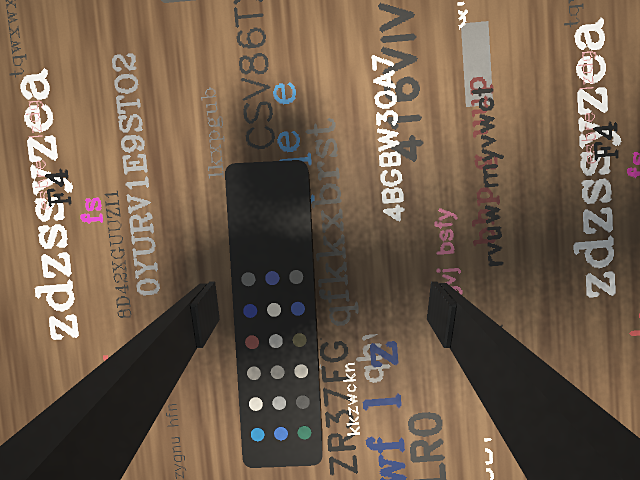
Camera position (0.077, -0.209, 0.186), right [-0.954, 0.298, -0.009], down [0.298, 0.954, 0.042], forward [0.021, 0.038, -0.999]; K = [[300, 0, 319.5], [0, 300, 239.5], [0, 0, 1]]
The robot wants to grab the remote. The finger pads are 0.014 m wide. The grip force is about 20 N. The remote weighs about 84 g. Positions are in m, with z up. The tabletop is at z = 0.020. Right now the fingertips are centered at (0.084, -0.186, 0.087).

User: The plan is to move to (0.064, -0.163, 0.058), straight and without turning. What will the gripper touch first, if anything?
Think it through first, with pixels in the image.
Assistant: Path of the gripper's tip: (322, 300) to (384, 322)
Height above the table: 0.067 m to 0.038 m
Nothing is in the way.
Answer: Nothing
